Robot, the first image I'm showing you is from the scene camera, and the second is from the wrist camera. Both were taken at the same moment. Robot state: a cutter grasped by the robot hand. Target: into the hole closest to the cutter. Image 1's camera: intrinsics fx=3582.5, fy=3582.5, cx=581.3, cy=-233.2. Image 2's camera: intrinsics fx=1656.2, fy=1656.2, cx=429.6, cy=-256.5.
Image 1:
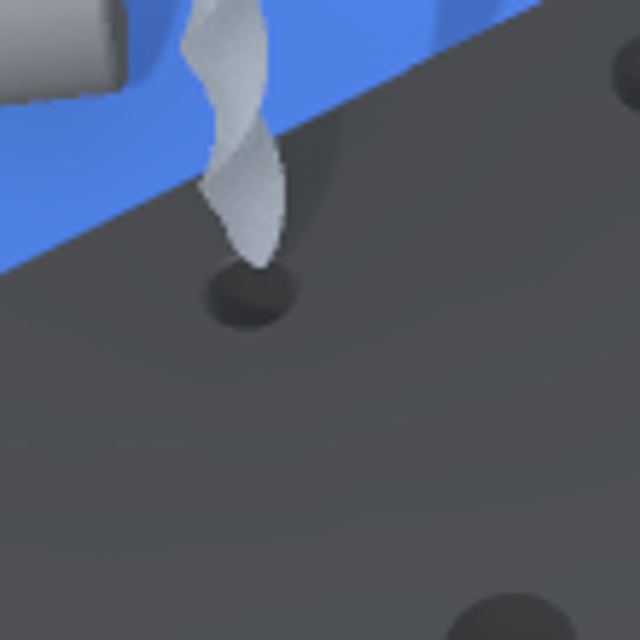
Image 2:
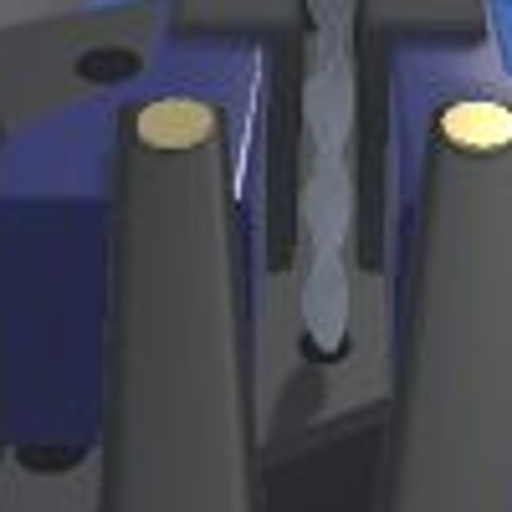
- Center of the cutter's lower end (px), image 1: [249, 237]
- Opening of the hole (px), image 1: [251, 289]
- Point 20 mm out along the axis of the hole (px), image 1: [206, 58]
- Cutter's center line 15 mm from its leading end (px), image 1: [226, 62]
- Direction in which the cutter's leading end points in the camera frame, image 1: [0.02, 0.72, 0.69]
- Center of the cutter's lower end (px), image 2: [323, 336]
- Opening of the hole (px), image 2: [324, 344]
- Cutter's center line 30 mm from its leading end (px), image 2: [329, 80]
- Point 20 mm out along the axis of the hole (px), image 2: [335, 179]
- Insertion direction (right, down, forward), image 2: [-0.08, 0.93, 0.36]
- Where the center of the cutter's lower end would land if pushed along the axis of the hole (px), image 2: [322, 356]
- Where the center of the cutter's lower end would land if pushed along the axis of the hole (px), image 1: [254, 264]
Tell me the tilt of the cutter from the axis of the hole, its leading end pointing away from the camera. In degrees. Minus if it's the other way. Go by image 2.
0
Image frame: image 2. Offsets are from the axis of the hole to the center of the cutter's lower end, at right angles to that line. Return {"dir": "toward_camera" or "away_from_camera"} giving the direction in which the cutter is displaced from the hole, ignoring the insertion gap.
{"dir": "toward_camera"}
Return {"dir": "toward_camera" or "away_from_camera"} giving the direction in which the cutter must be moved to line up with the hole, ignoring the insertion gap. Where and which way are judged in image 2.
{"dir": "away_from_camera"}
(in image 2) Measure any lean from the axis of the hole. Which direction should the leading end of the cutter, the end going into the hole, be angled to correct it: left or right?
left
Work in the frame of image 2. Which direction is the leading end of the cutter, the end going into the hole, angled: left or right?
right
